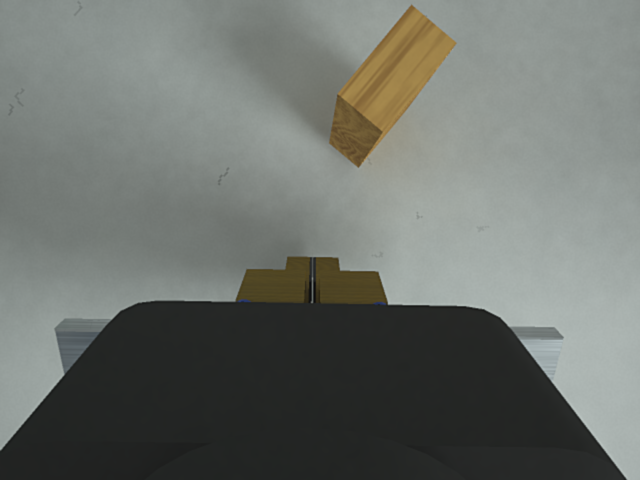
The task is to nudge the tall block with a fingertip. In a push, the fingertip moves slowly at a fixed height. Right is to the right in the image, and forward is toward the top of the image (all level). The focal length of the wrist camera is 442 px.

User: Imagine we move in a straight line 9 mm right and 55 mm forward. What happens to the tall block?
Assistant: It slides, and turns clockwise by about 20° (seen from above).
